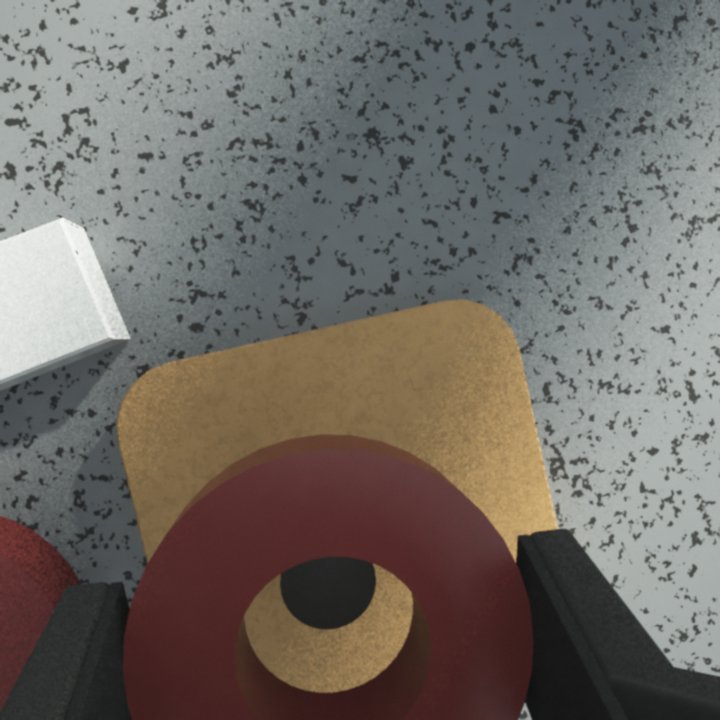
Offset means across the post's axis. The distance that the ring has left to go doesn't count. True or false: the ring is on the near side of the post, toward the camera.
False

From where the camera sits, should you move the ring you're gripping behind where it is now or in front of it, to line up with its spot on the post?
In front

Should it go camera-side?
Yes.
